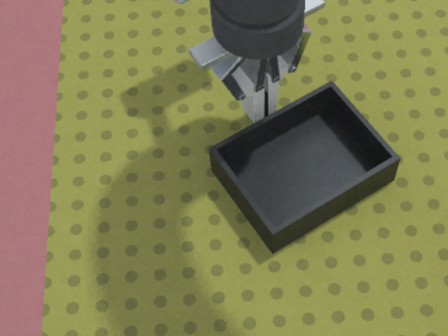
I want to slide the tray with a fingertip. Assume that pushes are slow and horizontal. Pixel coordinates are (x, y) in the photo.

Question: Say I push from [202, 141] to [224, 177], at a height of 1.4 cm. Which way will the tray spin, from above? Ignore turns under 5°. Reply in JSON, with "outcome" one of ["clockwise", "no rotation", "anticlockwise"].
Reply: {"outcome": "anticlockwise"}
